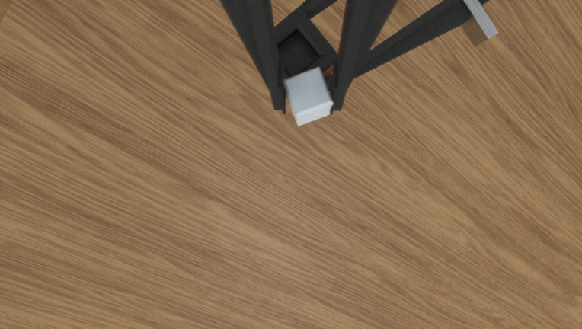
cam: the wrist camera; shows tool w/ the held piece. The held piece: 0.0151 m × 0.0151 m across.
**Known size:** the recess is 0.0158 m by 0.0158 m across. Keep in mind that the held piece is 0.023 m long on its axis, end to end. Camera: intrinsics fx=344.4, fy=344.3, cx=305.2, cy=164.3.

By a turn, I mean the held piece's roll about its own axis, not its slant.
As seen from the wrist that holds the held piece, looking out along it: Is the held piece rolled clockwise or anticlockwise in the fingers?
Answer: Anticlockwise
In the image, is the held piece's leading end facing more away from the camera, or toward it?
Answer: Away
